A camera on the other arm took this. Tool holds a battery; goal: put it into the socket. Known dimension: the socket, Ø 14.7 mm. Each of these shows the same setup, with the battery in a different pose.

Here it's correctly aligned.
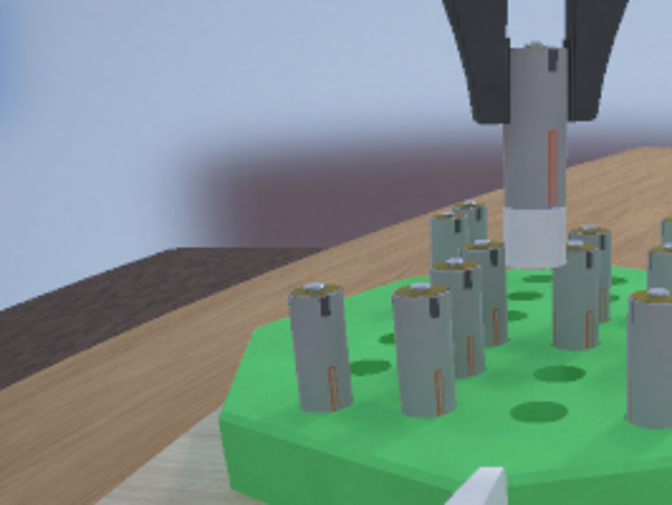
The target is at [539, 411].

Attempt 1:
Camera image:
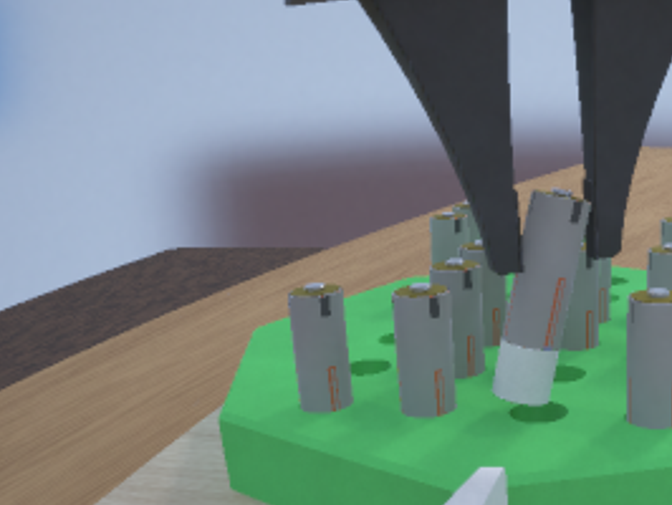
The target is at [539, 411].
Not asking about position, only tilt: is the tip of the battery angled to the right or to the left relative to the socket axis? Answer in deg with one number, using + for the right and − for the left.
-12.5
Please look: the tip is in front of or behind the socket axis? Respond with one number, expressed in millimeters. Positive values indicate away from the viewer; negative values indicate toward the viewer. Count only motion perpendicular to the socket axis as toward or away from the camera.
0.8
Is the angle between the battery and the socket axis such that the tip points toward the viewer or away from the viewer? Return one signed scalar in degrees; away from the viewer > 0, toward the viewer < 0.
-4.7
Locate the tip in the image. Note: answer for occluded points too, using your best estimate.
[520, 396]

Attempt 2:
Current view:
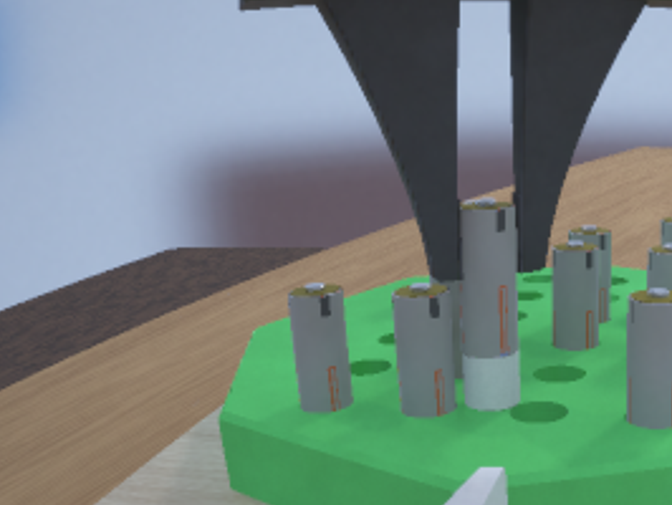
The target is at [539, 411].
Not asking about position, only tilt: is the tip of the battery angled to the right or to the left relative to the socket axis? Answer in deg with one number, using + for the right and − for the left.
0.0
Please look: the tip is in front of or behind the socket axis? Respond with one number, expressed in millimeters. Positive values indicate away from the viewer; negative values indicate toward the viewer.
8.0
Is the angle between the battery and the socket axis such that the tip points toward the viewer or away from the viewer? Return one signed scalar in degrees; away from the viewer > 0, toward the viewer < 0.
0.0
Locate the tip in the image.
[492, 401]

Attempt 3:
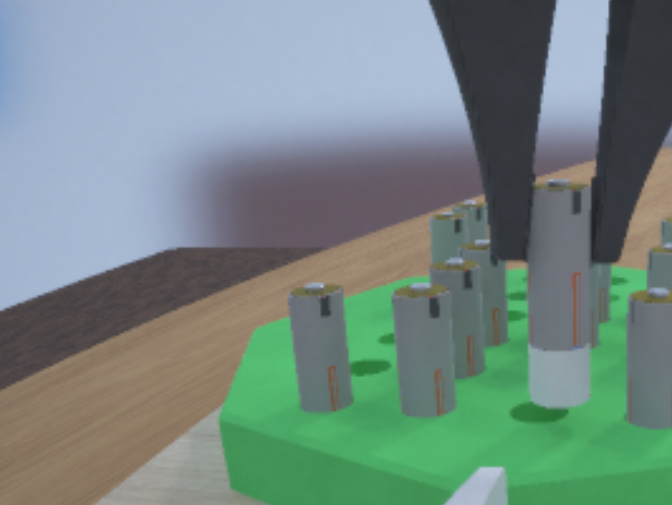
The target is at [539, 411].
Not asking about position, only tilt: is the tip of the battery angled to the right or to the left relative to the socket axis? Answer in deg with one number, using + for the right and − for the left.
0.0
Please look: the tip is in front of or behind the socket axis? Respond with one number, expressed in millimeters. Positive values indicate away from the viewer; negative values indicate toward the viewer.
-7.3
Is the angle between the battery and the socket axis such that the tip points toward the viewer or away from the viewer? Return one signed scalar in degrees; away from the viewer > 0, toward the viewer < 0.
0.0
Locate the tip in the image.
[560, 398]

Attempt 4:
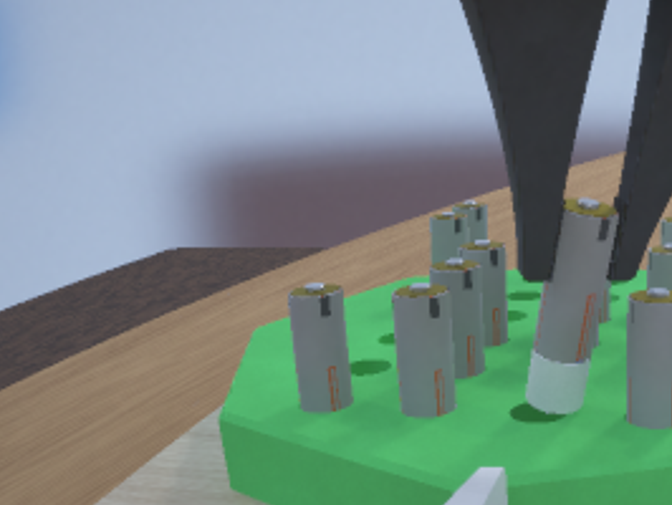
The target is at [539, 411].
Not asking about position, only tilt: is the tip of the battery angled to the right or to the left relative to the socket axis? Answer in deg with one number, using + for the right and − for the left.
-9.2
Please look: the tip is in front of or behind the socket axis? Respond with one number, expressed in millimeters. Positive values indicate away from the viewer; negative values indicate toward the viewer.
1.6
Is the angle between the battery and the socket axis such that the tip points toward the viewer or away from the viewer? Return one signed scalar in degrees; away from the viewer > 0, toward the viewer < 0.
8.4
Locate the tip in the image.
[554, 400]

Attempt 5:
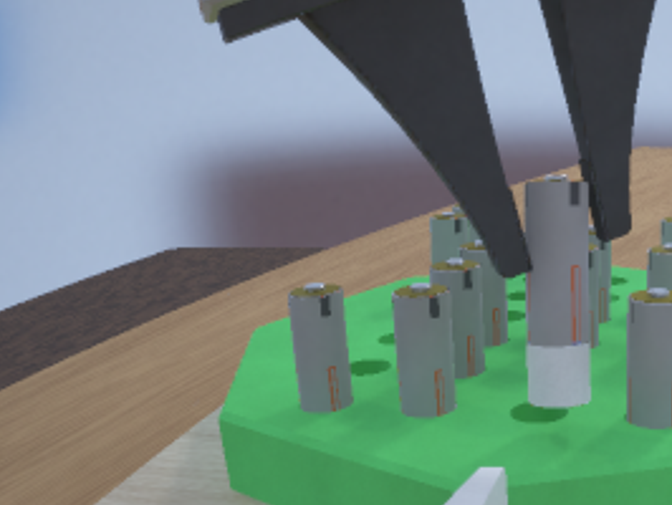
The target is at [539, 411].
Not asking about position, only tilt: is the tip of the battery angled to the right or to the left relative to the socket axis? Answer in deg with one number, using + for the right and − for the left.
0.2
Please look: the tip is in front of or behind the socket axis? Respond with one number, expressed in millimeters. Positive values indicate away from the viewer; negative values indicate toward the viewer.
-13.1
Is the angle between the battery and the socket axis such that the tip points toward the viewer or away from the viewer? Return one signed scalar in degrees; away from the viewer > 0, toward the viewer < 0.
-8.6
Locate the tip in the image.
[559, 401]

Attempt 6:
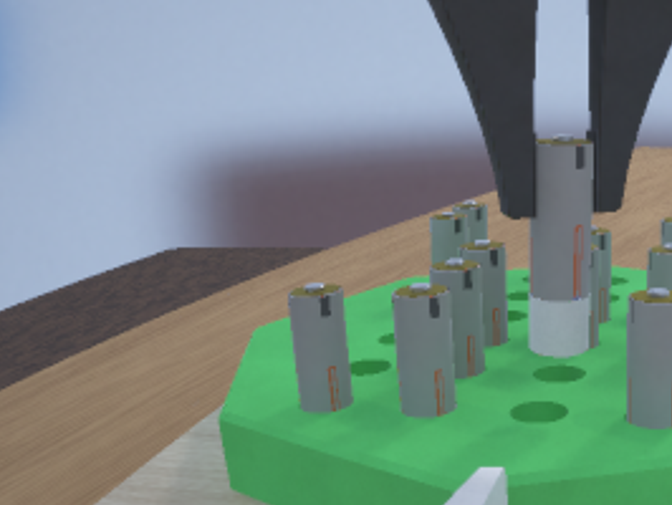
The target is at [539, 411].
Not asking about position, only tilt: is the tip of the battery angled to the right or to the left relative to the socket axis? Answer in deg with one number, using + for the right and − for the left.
-1.2
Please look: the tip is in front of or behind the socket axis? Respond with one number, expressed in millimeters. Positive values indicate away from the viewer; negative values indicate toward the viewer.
1.8
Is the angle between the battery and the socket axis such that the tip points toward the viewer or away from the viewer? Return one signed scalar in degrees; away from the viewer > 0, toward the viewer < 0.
2.3
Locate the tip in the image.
[559, 348]

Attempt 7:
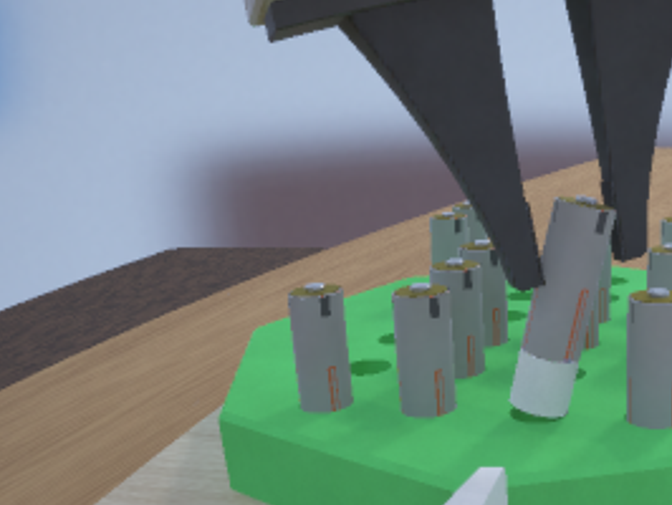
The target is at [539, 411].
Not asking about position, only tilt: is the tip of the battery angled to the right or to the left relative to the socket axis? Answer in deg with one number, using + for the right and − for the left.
-13.5
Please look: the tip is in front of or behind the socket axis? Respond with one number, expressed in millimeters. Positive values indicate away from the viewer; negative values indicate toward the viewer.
-4.3
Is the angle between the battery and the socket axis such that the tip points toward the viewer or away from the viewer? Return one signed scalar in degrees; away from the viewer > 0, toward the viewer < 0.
-1.4
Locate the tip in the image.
[538, 406]
